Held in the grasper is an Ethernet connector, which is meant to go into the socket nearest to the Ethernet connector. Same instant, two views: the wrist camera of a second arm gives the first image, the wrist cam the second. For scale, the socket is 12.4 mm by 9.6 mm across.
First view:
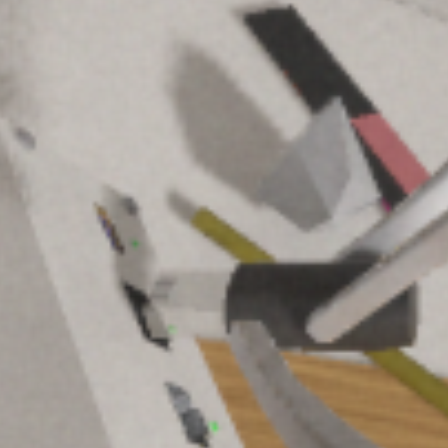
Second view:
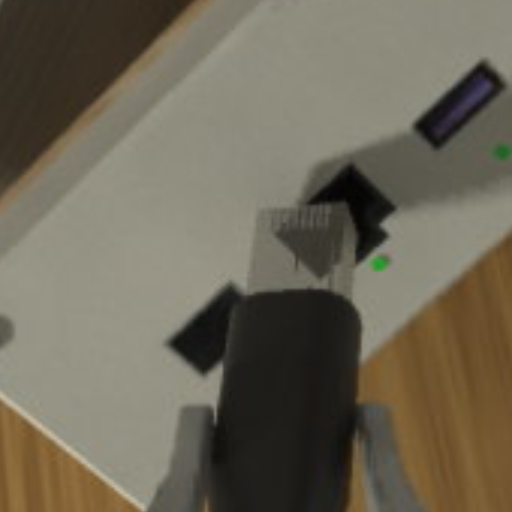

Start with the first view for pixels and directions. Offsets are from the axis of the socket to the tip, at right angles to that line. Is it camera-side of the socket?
Yes.
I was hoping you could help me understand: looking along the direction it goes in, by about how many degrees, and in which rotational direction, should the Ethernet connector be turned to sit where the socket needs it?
29° counterclockwise
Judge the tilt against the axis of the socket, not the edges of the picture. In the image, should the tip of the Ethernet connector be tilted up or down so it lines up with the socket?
down
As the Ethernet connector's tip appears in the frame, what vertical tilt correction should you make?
Tip tilted down
